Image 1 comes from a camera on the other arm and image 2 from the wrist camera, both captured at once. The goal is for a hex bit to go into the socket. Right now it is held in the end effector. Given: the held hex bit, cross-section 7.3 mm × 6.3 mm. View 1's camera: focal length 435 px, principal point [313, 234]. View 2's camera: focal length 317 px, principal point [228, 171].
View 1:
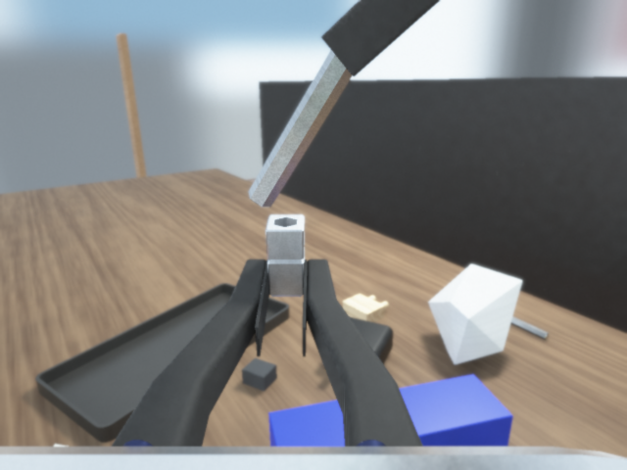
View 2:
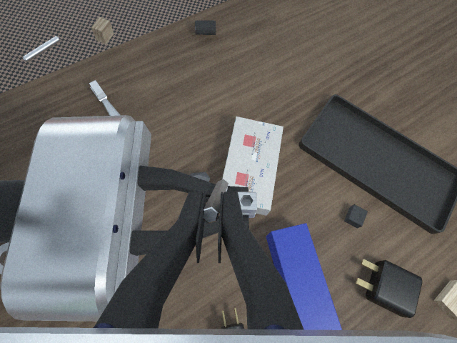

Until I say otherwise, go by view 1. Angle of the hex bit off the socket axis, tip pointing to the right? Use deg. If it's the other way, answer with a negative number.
-31
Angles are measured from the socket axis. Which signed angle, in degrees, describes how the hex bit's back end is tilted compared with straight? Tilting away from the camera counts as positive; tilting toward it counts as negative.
-8°
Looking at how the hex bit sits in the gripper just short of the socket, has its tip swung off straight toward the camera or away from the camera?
Its tip has swung 8° away from the camera.
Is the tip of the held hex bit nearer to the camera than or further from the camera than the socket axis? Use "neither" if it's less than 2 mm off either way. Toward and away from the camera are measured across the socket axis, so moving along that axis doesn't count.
nearer
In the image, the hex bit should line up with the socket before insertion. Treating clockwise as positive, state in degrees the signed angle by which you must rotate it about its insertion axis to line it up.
+18°
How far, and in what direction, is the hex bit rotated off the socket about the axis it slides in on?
18 degrees counterclockwise
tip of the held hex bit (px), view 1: [258, 200]
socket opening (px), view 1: [285, 222]
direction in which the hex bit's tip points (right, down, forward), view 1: [-0.52, 0.75, 0.41]
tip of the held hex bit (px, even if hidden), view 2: [222, 185]
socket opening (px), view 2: [246, 200]
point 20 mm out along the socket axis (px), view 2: [248, 190]
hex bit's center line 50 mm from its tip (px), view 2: [211, 211]
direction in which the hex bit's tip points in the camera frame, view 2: [0.08, -0.18, 0.98]
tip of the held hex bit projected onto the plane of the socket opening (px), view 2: [223, 191]
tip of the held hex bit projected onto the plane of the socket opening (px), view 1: [261, 242]
